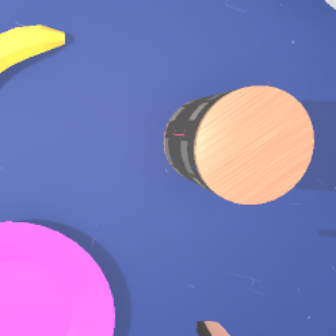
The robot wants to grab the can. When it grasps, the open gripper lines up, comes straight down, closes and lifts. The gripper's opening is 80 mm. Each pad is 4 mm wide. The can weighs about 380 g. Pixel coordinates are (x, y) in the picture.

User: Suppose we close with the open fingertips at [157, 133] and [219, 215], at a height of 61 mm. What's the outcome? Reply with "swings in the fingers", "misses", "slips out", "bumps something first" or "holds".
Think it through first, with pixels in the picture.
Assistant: Way in: clear.
The fingers overlap it by 49 mm from their tips.
They meet a corner or a slope.
That's too steep for friction to hold.
Answer: slips out
